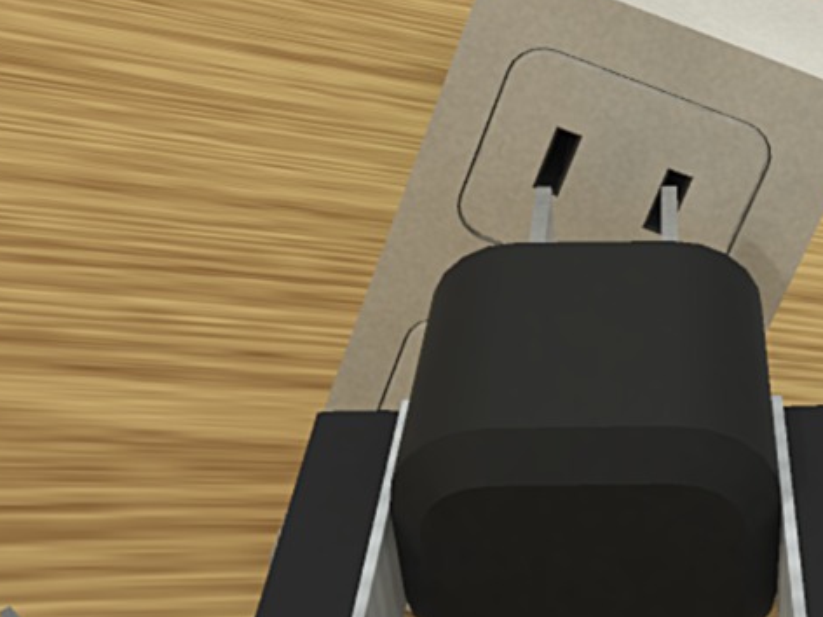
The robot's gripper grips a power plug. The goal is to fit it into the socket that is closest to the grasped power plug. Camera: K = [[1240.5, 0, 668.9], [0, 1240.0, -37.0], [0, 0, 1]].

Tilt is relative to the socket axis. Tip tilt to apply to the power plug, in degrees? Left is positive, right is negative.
-4.0°
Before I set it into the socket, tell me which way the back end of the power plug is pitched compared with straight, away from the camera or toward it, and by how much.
Away from the camera by 11.5°
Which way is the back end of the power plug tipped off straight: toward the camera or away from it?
The back end is tipped away from the camera.
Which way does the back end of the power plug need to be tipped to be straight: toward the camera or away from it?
The back end needs to be tipped toward the camera.
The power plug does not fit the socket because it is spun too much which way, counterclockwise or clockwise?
counterclockwise
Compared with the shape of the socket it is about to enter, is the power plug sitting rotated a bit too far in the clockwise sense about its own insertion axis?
No
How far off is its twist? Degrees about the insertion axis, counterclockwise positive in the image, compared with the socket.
+21.9
